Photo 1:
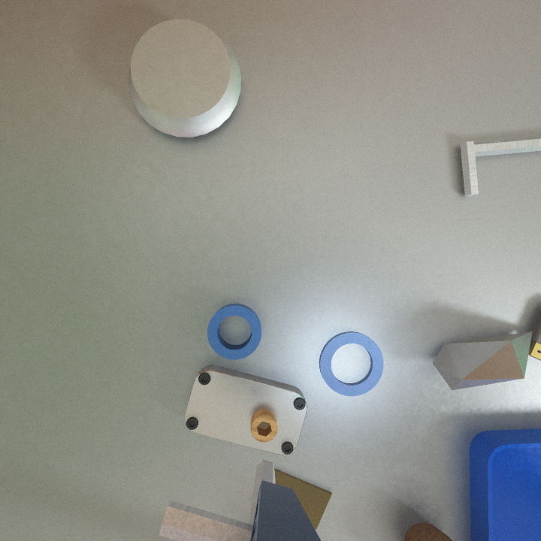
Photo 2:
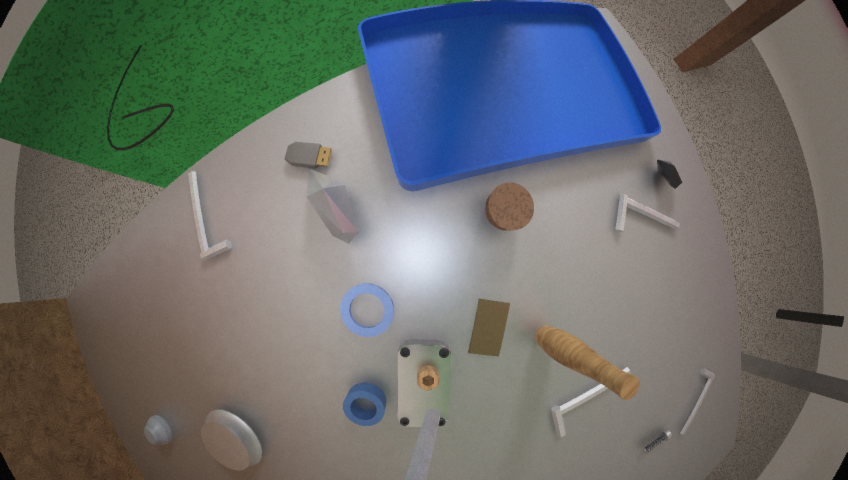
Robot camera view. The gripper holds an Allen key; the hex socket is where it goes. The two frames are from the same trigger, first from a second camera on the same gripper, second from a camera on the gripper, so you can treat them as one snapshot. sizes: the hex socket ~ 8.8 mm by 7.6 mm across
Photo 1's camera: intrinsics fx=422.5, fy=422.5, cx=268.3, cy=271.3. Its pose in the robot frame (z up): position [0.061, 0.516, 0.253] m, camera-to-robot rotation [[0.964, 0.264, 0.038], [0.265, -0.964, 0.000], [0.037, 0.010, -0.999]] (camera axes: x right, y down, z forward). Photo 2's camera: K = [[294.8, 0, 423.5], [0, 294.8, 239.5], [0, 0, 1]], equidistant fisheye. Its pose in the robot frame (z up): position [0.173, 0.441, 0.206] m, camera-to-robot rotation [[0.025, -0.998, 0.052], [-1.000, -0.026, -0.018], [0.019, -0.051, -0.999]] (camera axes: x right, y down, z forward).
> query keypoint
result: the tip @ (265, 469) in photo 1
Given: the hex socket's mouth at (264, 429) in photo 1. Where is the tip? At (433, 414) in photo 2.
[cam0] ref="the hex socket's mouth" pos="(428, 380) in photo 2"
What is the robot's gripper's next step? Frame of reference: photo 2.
Tilt the Allen key's rear end 11° to the right and 4° toward the viewer, pivoting on its tip. Shift the Allen key 1.1 mm to the left. Then guide it straight in.
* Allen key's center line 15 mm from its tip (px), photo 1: (265, 478)
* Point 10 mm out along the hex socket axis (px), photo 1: (264, 436)
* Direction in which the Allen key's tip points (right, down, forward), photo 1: [0.01, 0.19, 0.98]
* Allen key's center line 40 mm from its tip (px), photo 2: (419, 466)
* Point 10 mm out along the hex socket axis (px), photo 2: (428, 387)
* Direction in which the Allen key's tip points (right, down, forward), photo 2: [0.17, -0.04, 0.99]
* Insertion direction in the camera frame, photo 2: [-0.02, 0.05, 1.00]
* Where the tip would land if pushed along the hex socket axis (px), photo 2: (430, 381)
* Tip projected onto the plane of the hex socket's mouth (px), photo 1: (263, 431)
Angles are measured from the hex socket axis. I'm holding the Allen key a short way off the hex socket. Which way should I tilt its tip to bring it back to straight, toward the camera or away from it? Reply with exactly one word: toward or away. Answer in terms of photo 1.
toward
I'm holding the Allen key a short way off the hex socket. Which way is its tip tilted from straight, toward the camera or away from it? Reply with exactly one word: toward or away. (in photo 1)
away
